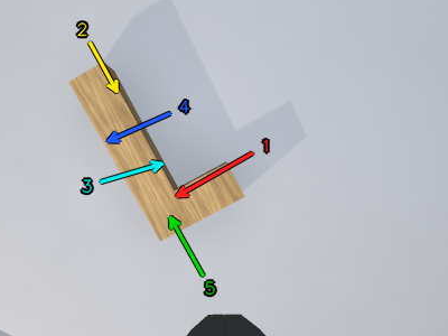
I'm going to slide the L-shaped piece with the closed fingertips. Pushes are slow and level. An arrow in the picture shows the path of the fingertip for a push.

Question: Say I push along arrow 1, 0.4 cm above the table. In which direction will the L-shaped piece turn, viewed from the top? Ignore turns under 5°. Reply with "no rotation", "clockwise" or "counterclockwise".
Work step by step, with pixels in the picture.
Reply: The push goes from (251, 153) to (177, 195).
In the picture, it goes mostly left.
The center of mass is at (156, 165).
The push's line passes below the center of mass.
Pushing left, below the center of mass, turns it clockwise.
Answer: clockwise
